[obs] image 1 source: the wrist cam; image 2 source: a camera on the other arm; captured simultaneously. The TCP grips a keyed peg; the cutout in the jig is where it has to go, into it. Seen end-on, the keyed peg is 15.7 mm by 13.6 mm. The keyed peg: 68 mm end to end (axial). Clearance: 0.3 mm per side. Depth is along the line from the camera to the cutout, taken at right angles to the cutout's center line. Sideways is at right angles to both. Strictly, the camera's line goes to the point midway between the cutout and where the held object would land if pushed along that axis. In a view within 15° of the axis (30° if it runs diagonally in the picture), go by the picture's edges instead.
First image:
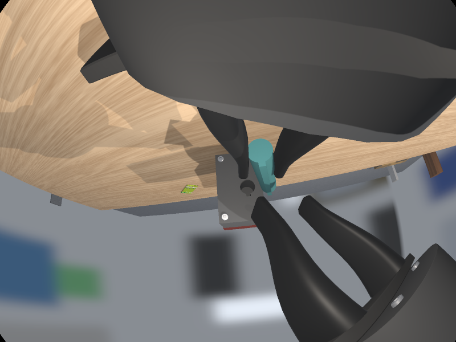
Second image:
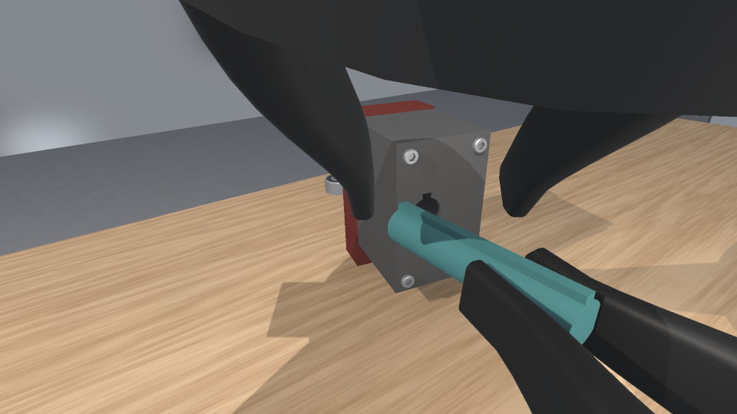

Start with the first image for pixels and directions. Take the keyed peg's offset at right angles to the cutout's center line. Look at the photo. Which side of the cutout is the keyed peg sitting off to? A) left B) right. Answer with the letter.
B
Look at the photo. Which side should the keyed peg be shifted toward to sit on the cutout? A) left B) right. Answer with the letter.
A
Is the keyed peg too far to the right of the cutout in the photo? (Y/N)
Y
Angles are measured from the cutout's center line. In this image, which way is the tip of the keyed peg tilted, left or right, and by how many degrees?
Right, 10 degrees
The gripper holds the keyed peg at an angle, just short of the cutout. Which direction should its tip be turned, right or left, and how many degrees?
Left, 10 degrees
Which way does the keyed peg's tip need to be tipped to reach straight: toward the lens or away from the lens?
Toward the lens, by 7°.
